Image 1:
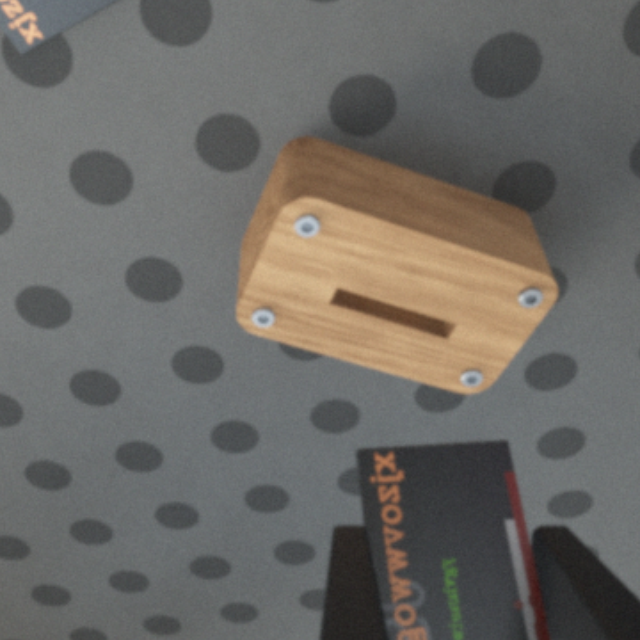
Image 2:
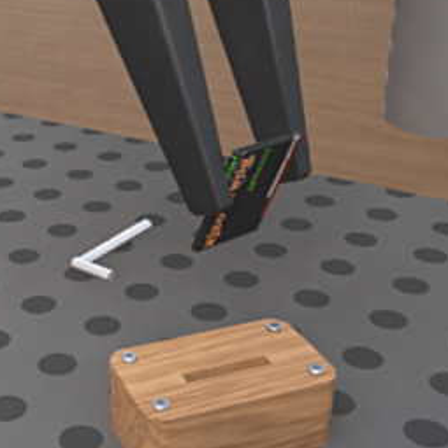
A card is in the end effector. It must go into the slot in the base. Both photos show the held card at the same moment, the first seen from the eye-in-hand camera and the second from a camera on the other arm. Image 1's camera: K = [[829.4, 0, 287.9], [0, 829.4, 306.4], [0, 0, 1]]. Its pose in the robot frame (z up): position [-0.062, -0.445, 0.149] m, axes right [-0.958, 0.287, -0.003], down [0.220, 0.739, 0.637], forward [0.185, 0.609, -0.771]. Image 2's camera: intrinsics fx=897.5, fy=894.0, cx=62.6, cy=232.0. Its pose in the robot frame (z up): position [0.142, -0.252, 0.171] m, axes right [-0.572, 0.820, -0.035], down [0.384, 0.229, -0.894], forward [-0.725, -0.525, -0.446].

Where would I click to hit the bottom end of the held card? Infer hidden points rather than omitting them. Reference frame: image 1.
(431, 446)
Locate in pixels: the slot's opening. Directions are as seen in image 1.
(393, 314)
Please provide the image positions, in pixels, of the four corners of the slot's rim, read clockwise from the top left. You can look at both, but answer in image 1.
(337, 287), (457, 324), (447, 339), (328, 303)
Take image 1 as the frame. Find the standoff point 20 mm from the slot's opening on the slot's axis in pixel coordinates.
(404, 386)
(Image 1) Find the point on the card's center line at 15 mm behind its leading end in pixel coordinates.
(447, 541)
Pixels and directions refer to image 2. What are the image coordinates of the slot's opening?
(226, 368)
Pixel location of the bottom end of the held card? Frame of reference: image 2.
(224, 239)
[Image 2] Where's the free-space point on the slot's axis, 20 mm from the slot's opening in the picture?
(230, 308)
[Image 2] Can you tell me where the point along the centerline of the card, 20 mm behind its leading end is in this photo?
(251, 180)
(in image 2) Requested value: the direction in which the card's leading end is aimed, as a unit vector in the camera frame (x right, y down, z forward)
[-0.23, 0.75, 0.62]
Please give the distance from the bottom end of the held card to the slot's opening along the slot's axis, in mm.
38
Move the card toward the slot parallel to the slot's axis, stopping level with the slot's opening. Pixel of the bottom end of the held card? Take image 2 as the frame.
(218, 358)
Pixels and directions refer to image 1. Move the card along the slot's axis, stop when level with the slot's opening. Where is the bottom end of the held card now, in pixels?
(405, 294)
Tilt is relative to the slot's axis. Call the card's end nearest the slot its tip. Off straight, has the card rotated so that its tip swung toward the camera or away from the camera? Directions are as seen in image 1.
Toward the camera
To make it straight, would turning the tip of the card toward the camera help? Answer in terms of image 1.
No
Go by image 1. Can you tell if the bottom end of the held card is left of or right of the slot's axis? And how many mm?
3 mm right
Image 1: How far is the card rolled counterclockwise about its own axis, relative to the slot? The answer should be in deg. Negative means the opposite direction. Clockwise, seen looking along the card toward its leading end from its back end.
21
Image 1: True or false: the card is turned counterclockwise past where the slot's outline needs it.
True
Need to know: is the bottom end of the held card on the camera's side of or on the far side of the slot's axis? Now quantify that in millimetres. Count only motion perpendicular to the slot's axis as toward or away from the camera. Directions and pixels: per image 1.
4 mm to the camera's side
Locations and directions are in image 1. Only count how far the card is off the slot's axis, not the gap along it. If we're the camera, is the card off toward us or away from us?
toward us
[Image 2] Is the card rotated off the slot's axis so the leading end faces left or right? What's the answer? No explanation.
Left
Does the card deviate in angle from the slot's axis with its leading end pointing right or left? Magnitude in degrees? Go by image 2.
17° left
